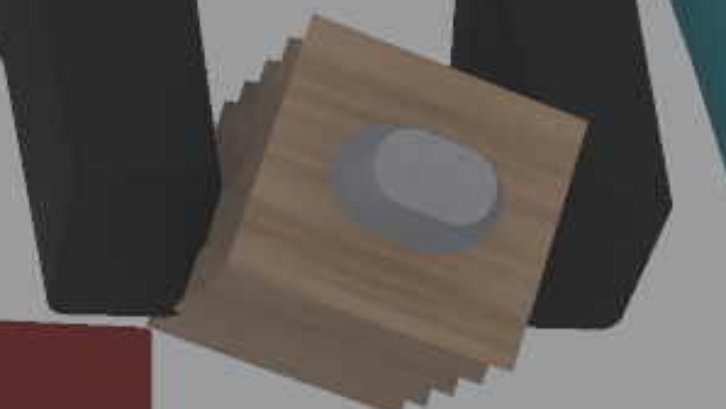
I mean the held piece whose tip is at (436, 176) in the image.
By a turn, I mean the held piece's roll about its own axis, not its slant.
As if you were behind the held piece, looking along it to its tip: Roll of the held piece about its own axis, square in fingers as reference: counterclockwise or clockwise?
counterclockwise
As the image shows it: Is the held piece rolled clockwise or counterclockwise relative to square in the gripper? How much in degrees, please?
18 deg clockwise
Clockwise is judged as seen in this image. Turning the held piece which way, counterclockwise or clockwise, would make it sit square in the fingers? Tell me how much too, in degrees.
18 deg counterclockwise
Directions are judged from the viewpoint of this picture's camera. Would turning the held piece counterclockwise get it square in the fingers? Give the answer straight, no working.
yes
